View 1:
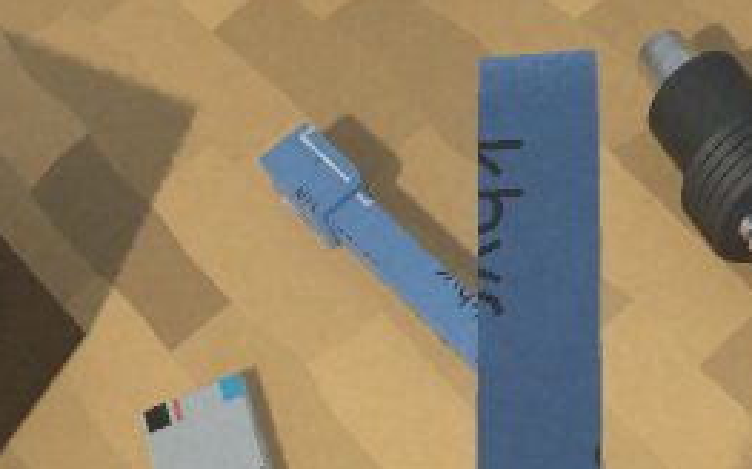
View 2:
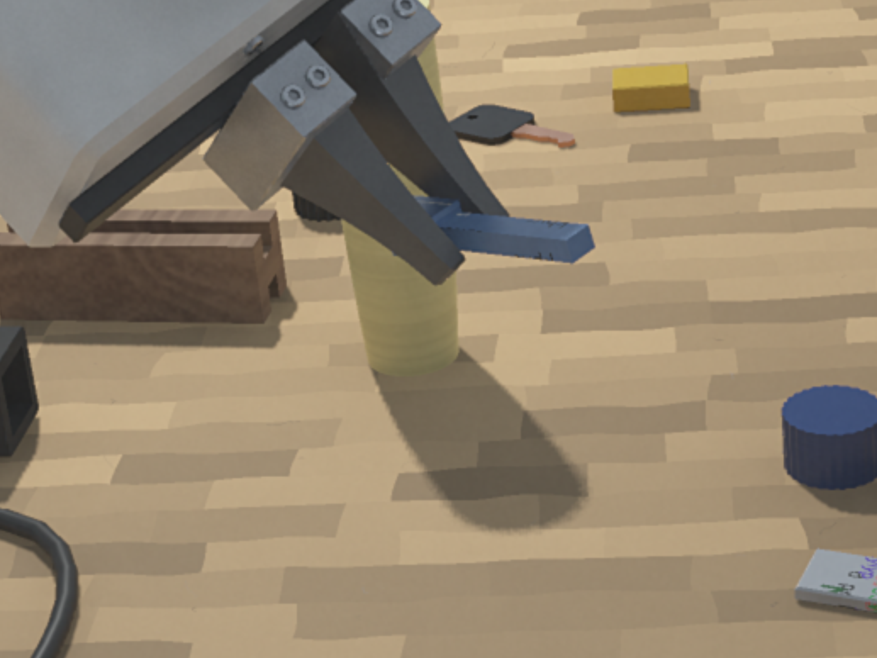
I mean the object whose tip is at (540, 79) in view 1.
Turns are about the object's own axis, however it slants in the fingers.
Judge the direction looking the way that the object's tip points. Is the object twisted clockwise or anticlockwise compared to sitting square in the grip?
Anticlockwise
